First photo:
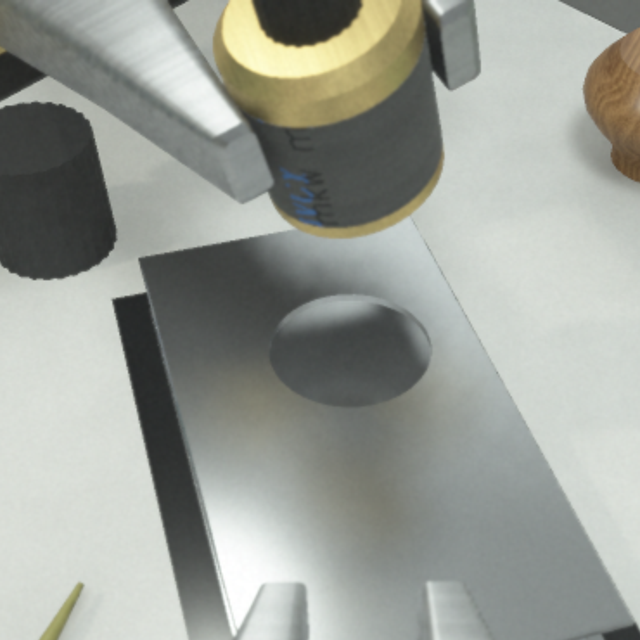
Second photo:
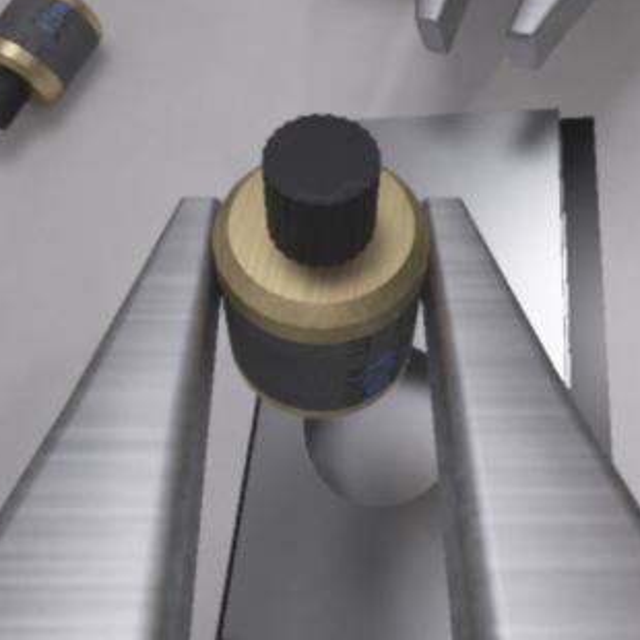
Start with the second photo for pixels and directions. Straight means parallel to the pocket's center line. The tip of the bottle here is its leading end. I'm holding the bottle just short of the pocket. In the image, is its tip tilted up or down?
Down
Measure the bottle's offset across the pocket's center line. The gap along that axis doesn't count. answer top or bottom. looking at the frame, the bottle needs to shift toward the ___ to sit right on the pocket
bottom
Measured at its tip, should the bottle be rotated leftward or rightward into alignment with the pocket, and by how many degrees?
Rightward, 16°
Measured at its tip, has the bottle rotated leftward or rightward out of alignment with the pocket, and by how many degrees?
Leftward, 16°
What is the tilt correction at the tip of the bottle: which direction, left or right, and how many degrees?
Right, 16°
